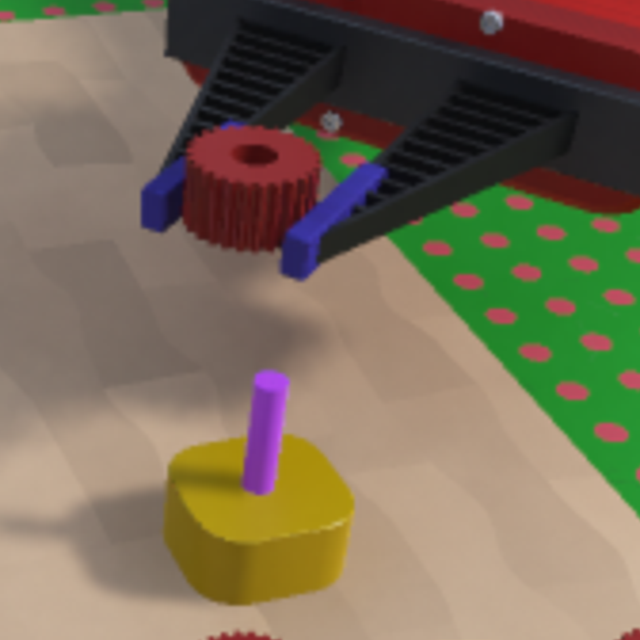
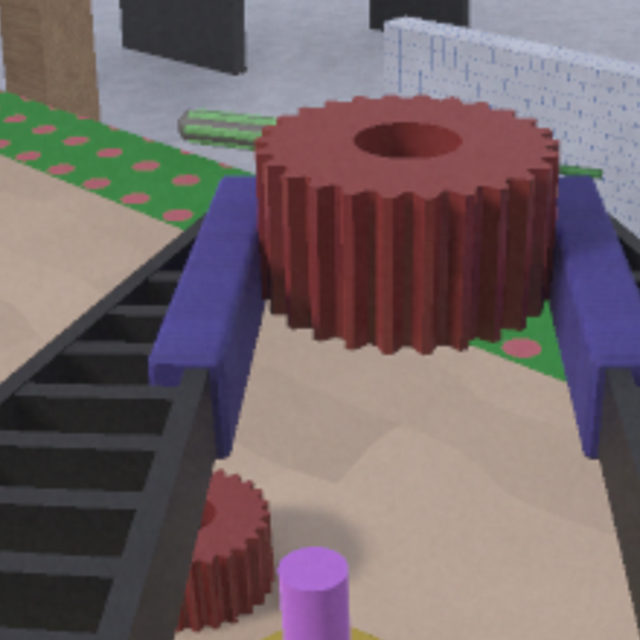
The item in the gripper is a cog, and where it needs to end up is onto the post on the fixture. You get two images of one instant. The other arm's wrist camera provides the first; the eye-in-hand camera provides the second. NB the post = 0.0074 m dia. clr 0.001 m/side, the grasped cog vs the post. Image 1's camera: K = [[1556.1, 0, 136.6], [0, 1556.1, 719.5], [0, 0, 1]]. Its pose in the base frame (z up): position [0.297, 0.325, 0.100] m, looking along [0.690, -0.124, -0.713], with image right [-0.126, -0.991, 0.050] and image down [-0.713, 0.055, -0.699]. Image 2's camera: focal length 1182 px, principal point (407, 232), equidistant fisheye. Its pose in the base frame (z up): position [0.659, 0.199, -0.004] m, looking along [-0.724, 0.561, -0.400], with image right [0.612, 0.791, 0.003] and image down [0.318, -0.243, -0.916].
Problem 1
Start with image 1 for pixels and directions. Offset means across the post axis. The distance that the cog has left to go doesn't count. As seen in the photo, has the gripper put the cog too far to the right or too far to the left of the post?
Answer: It has put it too far to the left.
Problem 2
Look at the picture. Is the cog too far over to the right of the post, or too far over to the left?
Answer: left
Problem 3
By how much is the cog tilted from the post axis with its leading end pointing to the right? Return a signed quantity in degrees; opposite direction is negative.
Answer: 0
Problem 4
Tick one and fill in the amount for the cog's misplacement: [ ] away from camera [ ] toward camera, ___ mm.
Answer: Away from camera, 3.9 mm
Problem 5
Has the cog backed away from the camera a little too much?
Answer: Yes
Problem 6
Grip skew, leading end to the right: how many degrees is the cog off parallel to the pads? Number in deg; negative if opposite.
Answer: 1
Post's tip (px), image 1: (271, 381)
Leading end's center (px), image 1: (247, 221)
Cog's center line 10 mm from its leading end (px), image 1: (252, 173)
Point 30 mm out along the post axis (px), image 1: (288, 253)
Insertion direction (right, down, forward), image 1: [-0.05, 0.70, 0.71]
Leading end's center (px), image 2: (406, 282)
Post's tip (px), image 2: (313, 568)
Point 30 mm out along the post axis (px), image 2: (301, 319)
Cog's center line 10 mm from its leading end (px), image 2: (407, 181)
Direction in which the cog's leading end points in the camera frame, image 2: [-0.01, 0.91, 0.41]
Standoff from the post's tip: 33.9 mm
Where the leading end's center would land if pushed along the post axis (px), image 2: (405, 569)
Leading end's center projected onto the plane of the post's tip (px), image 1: (231, 366)
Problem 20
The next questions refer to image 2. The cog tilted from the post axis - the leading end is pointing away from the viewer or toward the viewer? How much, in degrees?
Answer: 1 degree away
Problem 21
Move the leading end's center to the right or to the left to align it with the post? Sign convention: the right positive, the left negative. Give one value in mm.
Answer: -9.7
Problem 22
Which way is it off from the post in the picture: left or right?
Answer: Right
